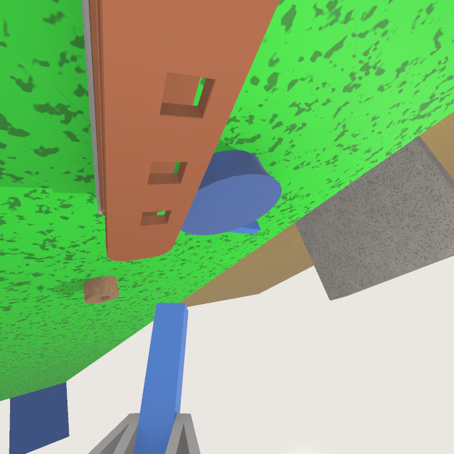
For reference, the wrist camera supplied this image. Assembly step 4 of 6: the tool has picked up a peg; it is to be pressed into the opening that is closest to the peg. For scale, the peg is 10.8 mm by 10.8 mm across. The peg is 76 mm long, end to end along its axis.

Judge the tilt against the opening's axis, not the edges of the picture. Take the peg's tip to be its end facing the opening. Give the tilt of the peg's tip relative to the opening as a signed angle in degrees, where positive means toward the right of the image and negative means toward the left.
+18°
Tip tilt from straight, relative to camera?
7° away from the camera.
